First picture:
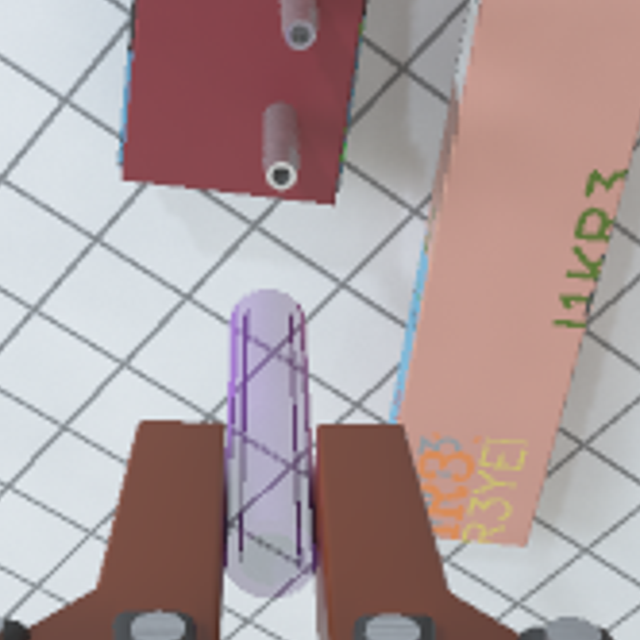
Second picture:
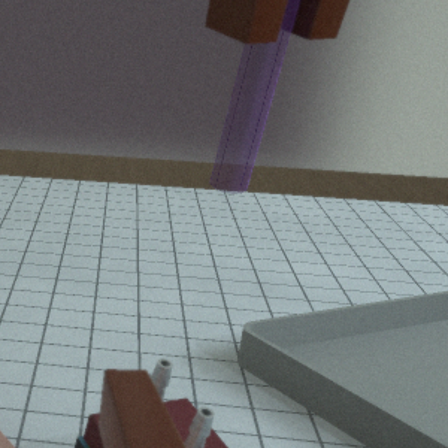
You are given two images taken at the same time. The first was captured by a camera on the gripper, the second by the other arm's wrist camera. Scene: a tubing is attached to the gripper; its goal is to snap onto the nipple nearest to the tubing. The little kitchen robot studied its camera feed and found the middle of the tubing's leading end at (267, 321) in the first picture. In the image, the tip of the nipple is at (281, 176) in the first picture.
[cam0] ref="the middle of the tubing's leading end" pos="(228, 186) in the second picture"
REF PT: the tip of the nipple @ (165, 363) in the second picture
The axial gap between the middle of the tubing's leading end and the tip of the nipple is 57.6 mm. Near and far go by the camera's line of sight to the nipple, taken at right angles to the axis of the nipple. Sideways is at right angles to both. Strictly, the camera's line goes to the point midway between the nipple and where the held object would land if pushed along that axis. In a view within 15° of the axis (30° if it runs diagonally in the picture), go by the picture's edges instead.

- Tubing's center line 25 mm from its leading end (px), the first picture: (269, 421)
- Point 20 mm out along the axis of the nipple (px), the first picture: (282, 221)
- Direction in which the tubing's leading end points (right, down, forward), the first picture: [-0.01, -0.47, 0.88]
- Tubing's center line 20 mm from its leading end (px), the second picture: (248, 110)
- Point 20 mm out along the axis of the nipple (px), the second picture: (182, 307)
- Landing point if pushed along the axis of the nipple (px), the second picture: (171, 363)
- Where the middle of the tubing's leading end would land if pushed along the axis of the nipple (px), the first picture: (268, 172)

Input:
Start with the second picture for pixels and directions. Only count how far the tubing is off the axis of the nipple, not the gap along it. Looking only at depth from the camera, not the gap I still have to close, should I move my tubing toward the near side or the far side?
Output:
Toward the near side.

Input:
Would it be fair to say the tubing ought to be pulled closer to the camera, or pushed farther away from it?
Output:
pulled

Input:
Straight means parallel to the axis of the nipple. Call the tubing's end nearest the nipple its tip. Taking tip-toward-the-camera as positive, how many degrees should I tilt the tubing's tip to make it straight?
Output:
-1.7 degrees

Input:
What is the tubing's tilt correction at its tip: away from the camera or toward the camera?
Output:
The tip needs 1.7° away from the camera.

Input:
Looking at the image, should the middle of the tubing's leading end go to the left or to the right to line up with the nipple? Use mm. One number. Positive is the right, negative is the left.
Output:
-1.8

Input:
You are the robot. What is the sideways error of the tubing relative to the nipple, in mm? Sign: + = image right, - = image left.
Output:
+1.8 mm

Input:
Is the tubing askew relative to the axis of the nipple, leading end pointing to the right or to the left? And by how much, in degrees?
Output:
2.6 degrees right

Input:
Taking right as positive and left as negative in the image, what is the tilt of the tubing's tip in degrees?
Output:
2.6°

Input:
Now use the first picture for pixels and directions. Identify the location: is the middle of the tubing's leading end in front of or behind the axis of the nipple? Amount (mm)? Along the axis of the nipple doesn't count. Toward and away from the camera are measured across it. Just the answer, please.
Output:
0.6 mm in front

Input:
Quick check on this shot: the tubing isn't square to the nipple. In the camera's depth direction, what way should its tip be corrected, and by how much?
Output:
Away from the camera, 3.1°

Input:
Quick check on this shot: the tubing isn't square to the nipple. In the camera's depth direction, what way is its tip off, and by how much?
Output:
Toward the camera, 3.1°
